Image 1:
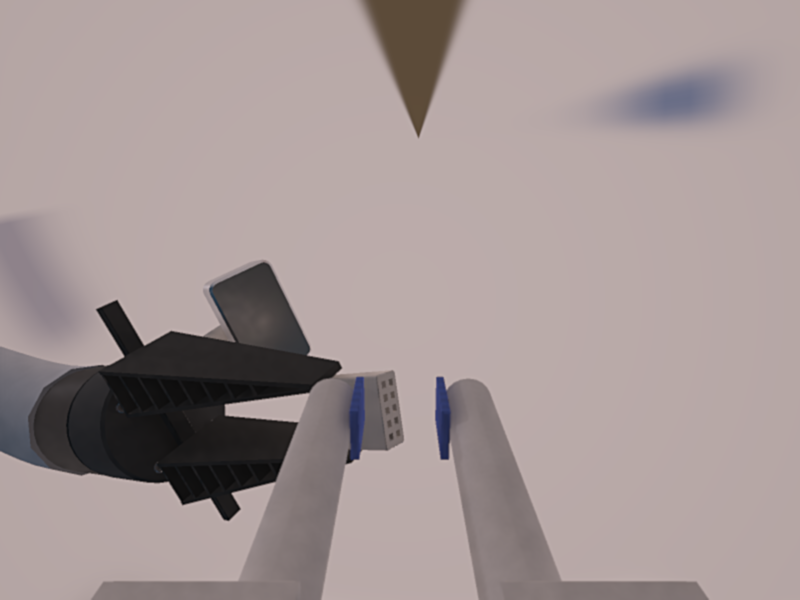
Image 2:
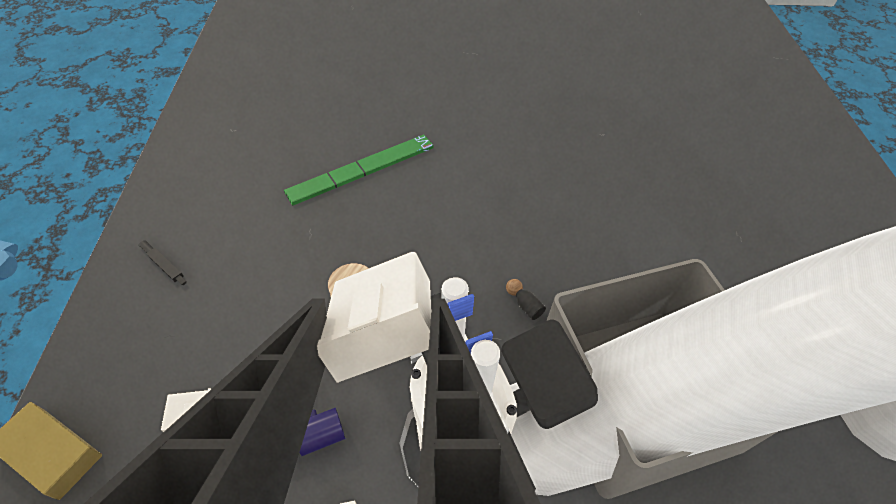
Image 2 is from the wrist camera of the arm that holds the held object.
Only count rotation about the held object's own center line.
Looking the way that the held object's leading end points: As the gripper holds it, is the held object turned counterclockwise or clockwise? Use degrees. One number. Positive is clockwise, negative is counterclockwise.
-22

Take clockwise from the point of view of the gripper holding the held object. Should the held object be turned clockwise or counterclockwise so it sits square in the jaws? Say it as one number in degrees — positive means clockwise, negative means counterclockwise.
22

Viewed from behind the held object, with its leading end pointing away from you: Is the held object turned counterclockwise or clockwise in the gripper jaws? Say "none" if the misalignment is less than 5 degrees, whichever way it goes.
counterclockwise
